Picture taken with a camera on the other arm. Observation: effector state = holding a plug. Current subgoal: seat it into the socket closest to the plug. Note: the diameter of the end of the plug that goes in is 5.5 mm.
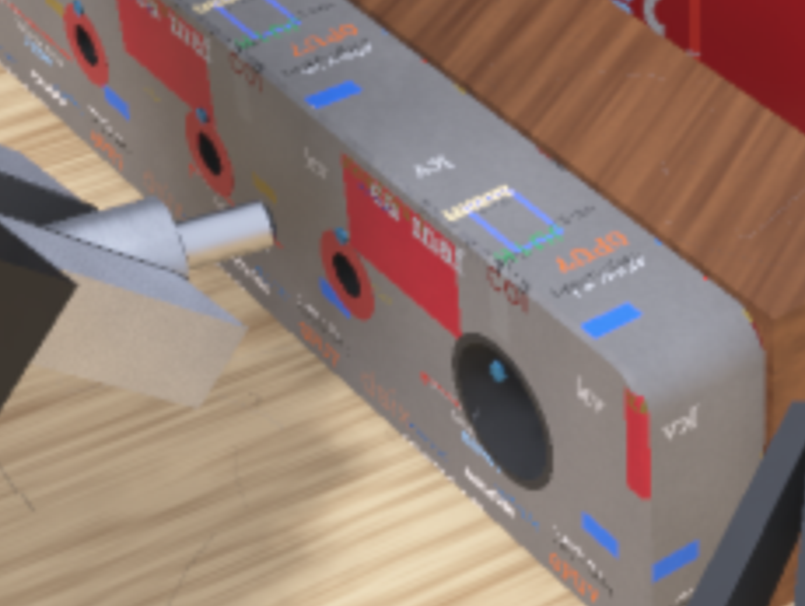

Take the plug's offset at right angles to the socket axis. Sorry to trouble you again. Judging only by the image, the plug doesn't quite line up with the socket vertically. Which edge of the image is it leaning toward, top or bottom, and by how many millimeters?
Top, 8.9 mm
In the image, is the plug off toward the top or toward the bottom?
Top
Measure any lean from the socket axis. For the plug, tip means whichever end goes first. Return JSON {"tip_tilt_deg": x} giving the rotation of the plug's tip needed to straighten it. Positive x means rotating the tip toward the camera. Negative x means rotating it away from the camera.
{"tip_tilt_deg": -7}
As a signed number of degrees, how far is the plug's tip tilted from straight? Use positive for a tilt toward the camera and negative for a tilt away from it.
+7°
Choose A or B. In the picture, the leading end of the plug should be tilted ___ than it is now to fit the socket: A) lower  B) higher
B
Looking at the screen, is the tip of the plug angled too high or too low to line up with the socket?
Too low
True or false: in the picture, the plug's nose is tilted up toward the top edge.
False
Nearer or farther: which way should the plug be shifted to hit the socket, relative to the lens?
Farther
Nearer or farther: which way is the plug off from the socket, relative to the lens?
Nearer
